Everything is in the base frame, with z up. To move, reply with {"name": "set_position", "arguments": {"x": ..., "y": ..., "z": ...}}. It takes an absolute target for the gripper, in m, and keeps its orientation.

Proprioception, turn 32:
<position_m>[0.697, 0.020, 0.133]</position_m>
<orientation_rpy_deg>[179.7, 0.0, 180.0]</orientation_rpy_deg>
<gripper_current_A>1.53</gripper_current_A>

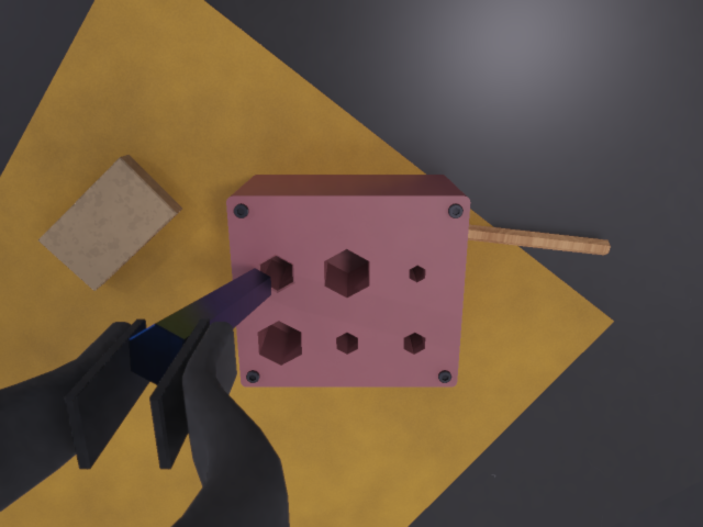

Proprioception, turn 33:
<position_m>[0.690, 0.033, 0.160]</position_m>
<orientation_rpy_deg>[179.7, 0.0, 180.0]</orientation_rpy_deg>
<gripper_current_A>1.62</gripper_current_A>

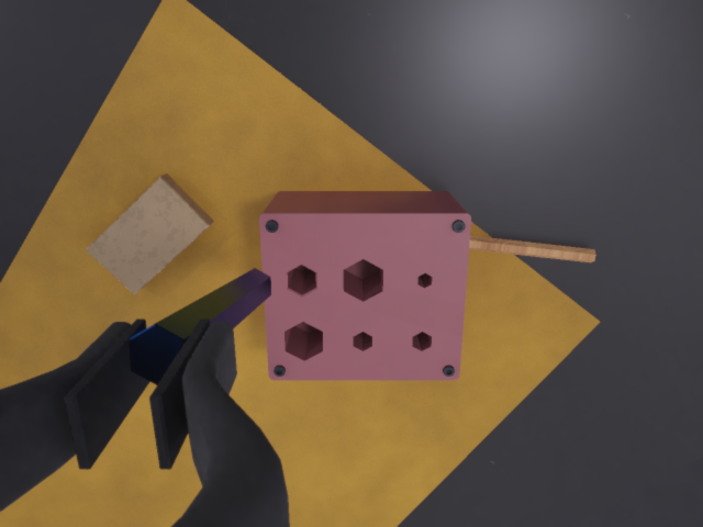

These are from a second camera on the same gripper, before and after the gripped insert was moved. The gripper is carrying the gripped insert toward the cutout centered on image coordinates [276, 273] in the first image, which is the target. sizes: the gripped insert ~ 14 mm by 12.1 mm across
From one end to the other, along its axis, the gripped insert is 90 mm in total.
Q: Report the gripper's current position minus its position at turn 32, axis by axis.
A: [-0.007, 0.013, 0.027]
